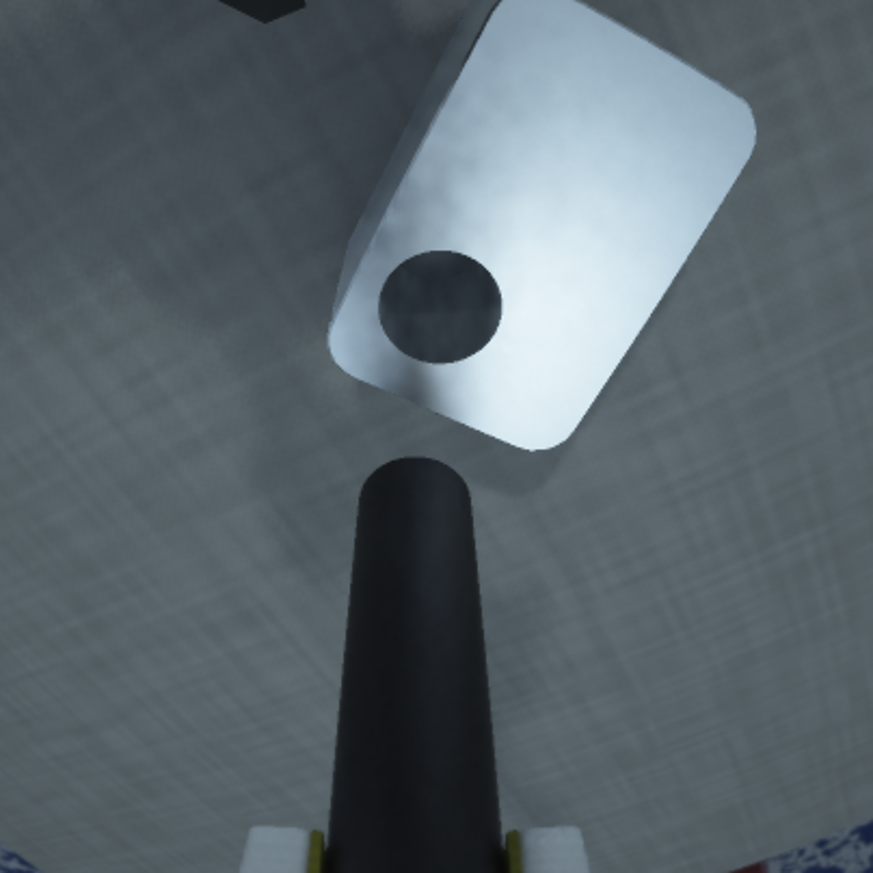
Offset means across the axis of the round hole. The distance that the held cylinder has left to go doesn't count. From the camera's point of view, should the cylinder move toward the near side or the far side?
Toward the near side.
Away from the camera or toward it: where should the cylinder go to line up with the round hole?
Toward it
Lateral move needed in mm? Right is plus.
5 mm
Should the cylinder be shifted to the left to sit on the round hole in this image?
No
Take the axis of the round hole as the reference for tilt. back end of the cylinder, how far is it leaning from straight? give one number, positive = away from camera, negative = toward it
-3°
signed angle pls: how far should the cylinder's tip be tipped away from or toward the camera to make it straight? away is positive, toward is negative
-3°
